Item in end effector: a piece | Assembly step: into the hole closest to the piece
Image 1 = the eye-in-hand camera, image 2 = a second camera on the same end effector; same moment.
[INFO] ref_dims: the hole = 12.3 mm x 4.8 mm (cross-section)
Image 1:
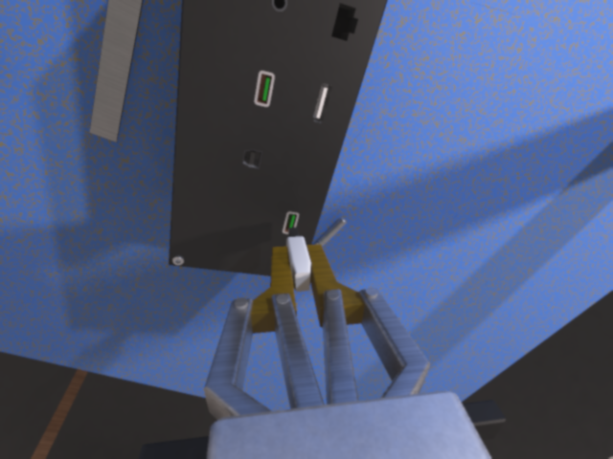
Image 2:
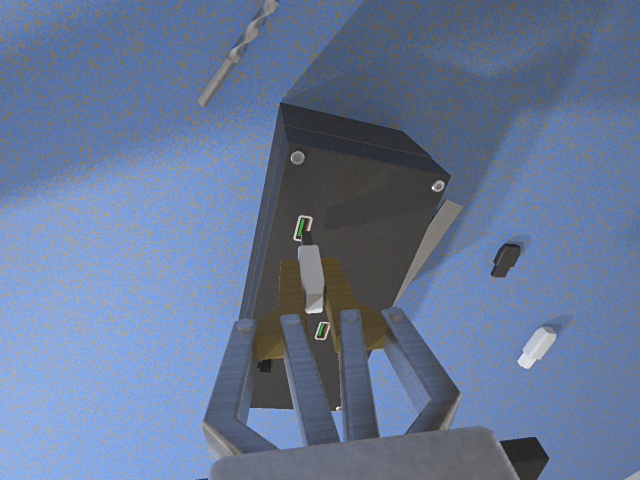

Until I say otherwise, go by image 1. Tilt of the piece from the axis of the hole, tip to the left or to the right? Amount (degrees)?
Left, 1.4°
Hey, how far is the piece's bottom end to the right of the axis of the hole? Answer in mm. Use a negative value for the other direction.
-0.2
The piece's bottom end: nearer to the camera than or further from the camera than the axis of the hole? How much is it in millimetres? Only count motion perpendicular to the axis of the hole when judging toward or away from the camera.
Further, 0.7 mm
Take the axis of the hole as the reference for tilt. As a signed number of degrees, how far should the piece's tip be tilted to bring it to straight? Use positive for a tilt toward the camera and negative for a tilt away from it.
+3.6°
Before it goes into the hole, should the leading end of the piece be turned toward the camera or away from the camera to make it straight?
toward
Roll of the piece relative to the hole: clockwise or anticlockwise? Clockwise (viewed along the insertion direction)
Anticlockwise
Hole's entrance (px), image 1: (290, 223)
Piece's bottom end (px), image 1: (292, 236)
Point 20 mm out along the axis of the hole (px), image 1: (294, 243)
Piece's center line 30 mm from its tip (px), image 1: (299, 269)
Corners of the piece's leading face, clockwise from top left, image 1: (288, 227), (296, 226), (296, 246), (288, 246)
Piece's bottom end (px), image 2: (305, 241)
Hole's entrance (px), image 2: (302, 228)
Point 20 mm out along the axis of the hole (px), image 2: (307, 251)
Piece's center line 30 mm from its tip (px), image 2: (312, 286)
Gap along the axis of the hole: 13.1 mm
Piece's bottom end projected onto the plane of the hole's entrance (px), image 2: (303, 227)
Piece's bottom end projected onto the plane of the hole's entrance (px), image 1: (290, 224)
